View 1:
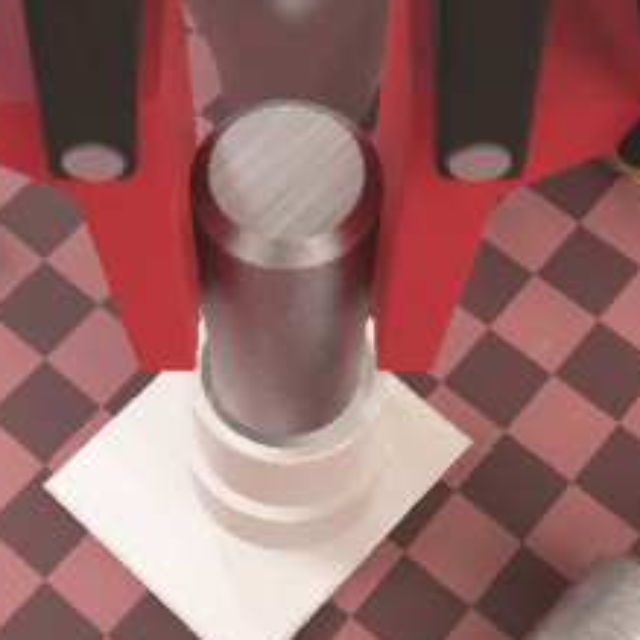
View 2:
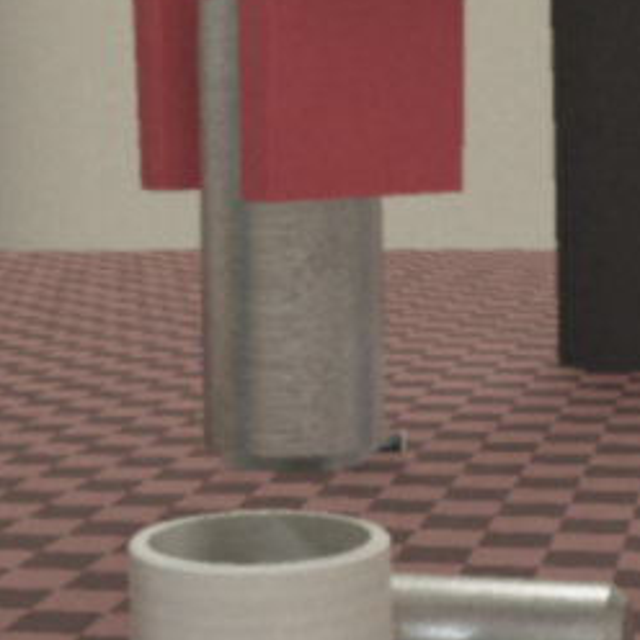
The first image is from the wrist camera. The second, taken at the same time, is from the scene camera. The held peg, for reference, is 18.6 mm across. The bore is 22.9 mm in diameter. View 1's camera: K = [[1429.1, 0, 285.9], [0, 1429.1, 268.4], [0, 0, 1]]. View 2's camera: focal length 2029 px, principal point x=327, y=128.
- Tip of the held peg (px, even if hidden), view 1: x=285, y=371
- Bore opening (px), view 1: x=287, y=365
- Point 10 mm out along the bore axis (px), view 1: x=287, y=333
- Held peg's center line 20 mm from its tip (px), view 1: x=286, y=303
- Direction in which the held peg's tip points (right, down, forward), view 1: [0.00, 0.45, 0.89]
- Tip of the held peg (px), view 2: x=294, y=459
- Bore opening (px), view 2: x=259, y=537
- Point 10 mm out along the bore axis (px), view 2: x=257, y=440
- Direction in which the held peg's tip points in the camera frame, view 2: [0.01, 1.00, 0.02]
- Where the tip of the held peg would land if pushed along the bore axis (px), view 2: x=296, y=533
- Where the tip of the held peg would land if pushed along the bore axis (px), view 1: x=285, y=394
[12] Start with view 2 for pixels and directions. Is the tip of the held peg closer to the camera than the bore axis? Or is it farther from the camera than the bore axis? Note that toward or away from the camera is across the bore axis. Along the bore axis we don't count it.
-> Farther
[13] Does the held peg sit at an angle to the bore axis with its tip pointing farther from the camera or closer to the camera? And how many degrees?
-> 0 degrees
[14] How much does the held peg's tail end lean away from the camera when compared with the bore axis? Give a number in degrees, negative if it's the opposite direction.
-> 0
